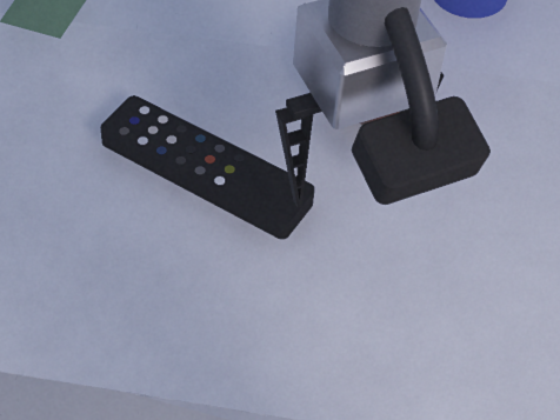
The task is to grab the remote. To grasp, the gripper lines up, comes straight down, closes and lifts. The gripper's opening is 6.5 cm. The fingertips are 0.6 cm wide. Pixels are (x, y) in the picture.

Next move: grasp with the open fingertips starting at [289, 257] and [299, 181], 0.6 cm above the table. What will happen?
It slips out as the fingers close.
